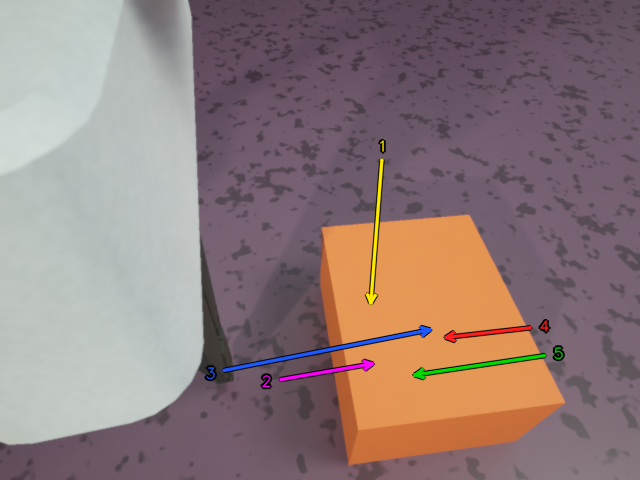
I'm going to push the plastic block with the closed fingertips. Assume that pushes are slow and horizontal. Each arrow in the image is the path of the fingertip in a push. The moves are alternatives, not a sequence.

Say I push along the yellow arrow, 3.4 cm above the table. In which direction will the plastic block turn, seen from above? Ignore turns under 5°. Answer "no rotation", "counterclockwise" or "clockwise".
counterclockwise

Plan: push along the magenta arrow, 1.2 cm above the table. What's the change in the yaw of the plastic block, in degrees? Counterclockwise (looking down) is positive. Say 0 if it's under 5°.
7
